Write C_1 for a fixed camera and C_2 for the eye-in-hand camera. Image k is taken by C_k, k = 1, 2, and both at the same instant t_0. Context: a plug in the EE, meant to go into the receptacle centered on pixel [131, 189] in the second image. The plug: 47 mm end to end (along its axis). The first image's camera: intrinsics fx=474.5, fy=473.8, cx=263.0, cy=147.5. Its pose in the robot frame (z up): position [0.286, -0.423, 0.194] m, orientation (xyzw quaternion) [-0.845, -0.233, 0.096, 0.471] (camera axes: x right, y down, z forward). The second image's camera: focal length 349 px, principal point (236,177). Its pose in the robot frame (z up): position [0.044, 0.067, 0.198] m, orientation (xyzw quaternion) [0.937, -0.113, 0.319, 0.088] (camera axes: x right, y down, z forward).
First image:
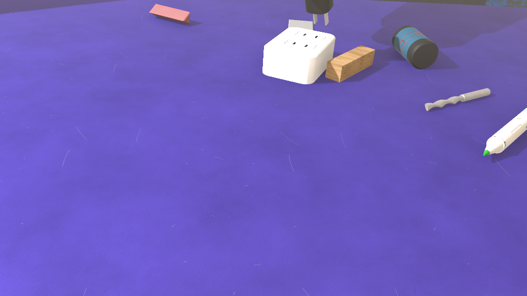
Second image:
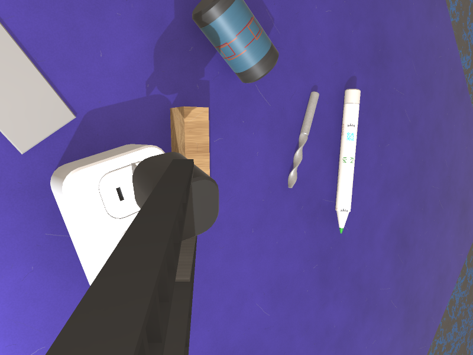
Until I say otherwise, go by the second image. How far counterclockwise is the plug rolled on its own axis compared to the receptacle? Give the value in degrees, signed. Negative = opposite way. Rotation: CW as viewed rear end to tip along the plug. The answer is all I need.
-4
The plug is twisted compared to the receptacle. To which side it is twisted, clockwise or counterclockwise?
Clockwise
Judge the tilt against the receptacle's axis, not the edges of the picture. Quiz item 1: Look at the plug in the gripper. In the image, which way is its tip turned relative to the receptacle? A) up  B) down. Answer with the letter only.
A
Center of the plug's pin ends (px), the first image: (321,23)
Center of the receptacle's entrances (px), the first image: (310,35)
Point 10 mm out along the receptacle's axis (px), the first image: (311,26)
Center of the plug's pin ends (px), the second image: (146,165)
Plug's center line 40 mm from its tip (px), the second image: (183,203)
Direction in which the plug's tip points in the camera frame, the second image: [-0.56, -0.40, 0.72]
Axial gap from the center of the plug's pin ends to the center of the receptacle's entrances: 11.3 mm
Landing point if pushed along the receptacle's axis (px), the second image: (136,164)
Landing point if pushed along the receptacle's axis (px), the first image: (319,33)
